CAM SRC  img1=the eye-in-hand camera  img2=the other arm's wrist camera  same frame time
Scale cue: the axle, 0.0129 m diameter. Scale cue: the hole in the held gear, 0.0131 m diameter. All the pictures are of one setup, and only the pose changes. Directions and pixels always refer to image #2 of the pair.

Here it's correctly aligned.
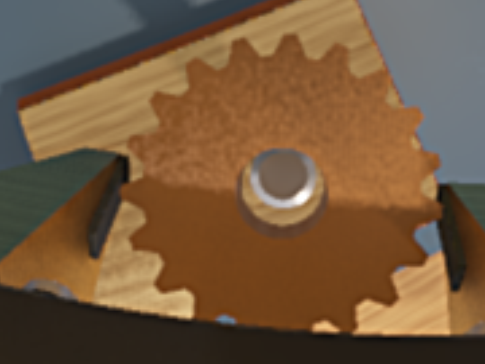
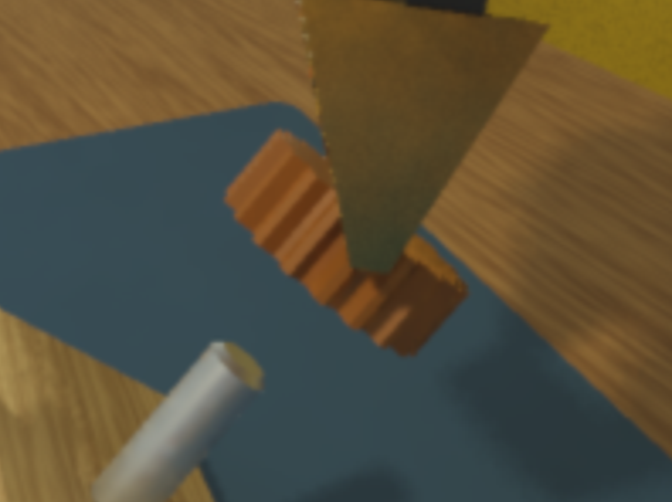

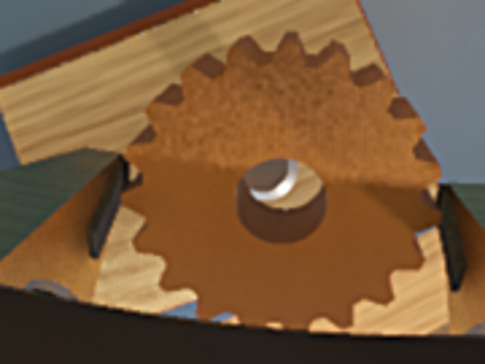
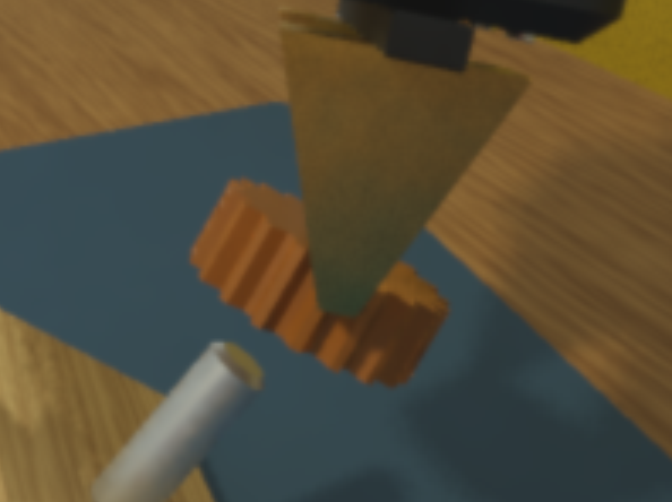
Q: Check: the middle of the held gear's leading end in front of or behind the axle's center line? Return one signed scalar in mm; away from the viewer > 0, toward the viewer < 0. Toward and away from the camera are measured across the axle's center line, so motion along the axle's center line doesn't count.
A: -3.6
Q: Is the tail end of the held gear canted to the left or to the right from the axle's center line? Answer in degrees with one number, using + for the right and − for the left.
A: -10
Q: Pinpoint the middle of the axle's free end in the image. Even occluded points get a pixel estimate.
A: (243, 359)

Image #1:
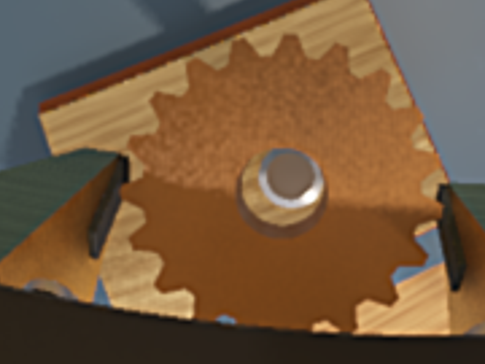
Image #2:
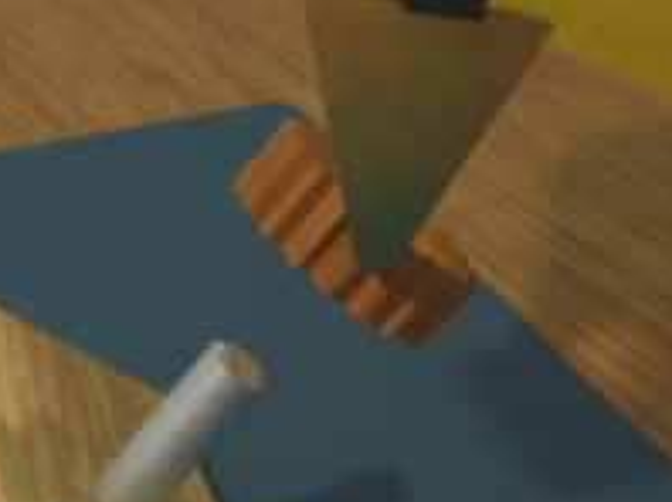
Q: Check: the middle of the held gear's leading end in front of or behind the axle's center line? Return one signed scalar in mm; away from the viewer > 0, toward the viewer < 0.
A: +0.1
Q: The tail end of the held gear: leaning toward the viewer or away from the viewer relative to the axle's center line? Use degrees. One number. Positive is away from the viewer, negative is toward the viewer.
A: -3
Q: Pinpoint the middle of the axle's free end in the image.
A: (243, 359)

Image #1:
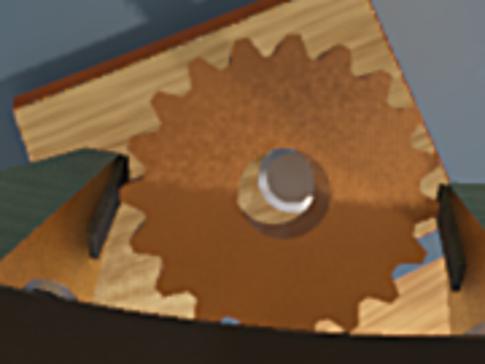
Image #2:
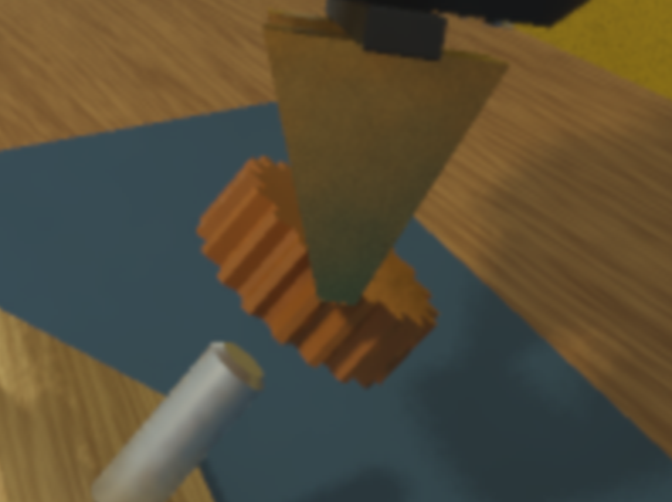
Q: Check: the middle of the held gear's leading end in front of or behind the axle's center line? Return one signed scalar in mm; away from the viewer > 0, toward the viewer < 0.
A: +3.1
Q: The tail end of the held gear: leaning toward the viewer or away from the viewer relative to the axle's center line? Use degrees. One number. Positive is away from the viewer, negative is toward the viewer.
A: -7
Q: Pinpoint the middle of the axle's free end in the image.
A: (243, 359)

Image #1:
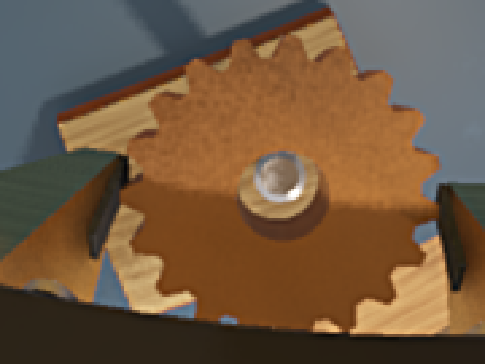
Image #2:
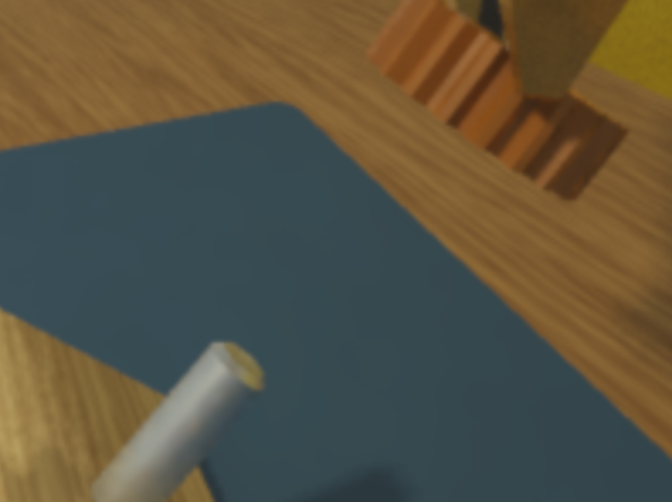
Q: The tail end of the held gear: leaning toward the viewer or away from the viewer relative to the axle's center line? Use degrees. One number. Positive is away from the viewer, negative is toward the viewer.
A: -5
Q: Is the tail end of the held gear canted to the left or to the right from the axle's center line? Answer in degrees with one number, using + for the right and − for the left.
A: -4
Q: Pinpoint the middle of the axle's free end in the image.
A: (243, 359)

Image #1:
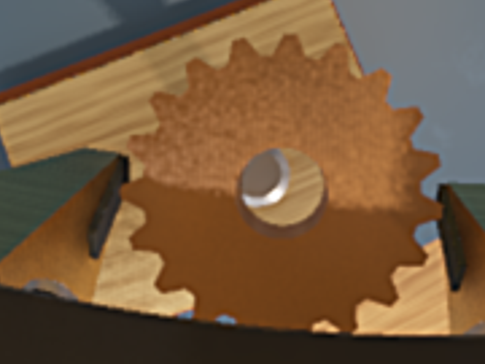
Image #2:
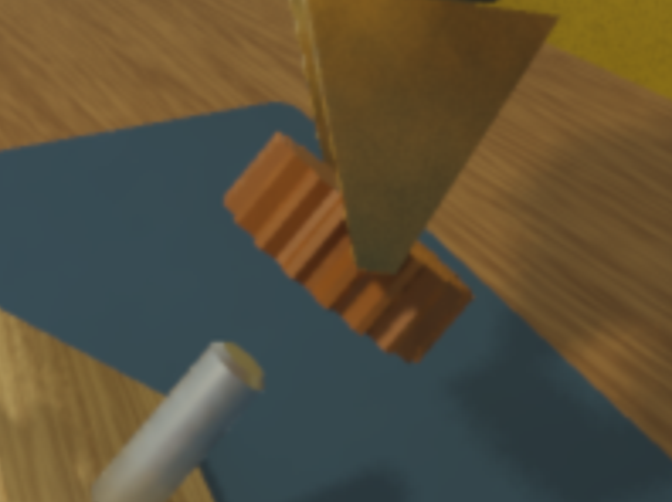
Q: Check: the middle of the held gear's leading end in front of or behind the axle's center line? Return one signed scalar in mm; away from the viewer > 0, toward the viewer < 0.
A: -4.3
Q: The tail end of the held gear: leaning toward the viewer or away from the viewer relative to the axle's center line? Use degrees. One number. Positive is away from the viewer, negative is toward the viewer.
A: +2
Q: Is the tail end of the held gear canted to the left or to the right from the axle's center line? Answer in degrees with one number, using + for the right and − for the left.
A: -1
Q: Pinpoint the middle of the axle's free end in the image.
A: (243, 359)
